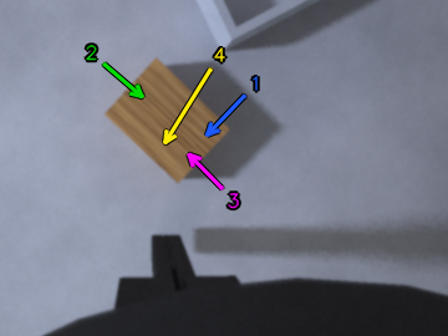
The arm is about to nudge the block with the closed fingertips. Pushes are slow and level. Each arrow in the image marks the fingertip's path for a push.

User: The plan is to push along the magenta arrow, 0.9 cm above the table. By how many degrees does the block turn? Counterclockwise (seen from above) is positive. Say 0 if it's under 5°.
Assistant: 0
